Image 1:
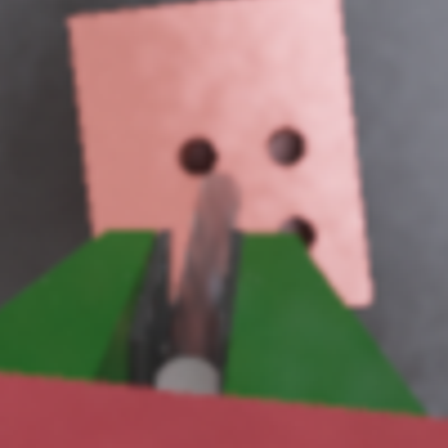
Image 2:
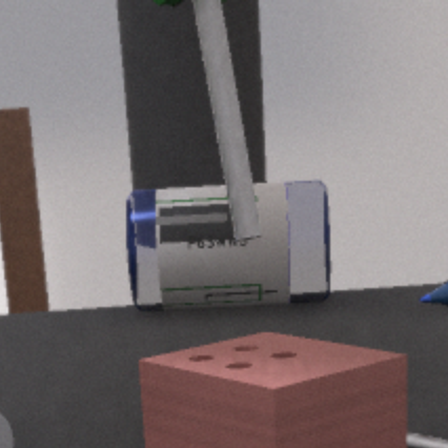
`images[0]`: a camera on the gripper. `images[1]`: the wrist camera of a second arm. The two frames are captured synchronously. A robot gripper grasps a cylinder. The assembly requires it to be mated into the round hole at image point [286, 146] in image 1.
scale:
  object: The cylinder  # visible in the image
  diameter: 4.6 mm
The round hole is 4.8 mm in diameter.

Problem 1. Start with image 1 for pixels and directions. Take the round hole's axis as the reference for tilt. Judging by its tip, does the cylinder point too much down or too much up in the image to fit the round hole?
up
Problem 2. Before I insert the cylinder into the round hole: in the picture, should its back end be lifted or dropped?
Lifted
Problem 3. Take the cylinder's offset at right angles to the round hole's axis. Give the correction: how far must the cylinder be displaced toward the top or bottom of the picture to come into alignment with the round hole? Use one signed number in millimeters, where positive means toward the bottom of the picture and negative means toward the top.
-5.5 mm
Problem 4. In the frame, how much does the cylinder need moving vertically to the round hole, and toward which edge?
5.5 mm, toward the top edge
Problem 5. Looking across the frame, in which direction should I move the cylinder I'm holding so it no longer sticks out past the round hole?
To the right.
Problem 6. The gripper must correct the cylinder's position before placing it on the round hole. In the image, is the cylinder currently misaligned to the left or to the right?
To the left
